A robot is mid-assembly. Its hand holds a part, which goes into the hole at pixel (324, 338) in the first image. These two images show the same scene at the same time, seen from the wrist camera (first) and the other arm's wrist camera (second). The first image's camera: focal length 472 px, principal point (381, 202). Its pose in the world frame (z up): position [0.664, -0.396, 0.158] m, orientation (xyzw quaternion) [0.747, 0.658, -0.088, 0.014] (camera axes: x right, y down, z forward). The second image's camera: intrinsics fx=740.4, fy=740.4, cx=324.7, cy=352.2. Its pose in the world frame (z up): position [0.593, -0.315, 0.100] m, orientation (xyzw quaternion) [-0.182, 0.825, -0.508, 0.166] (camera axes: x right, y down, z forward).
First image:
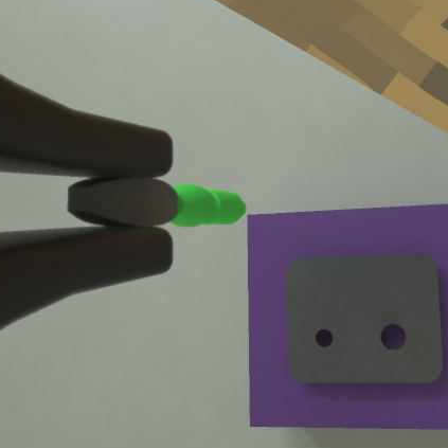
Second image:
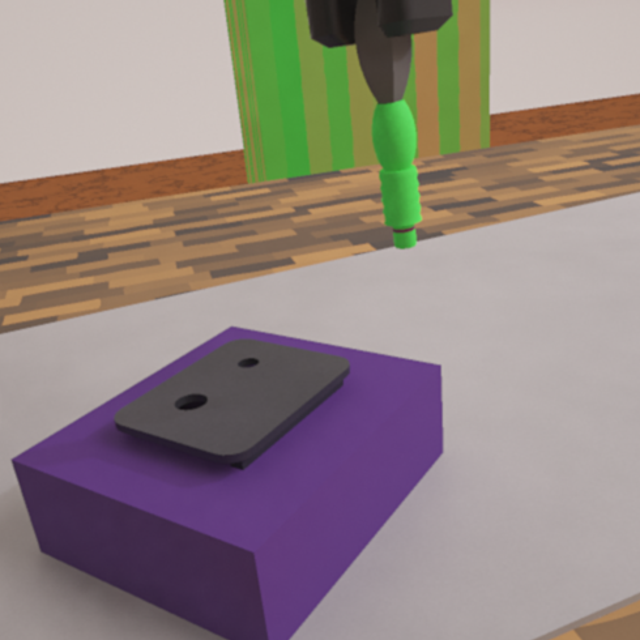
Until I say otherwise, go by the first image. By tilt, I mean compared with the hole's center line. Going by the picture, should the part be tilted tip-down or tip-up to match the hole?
tip-down
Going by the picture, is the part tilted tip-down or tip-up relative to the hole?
tip-up
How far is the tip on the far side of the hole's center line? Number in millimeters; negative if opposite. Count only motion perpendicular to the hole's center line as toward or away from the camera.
+7
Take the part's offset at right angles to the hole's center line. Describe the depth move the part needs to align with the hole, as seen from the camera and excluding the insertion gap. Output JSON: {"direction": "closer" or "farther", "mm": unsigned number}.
{"direction": "closer", "mm": 7}
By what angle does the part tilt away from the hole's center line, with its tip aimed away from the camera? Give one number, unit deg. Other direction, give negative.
+1
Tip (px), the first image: (237, 208)
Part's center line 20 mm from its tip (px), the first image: (192, 205)
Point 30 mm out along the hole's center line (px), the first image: (286, 364)
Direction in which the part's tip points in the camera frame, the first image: [0.13, 0.04, 0.99]
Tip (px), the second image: (405, 245)
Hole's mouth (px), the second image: (248, 362)
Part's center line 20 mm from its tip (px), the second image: (394, 142)
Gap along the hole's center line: 27 mm
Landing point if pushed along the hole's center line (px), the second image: (411, 366)
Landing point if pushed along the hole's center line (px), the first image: (279, 216)
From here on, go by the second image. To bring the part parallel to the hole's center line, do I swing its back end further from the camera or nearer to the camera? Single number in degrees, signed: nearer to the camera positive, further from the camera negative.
+1
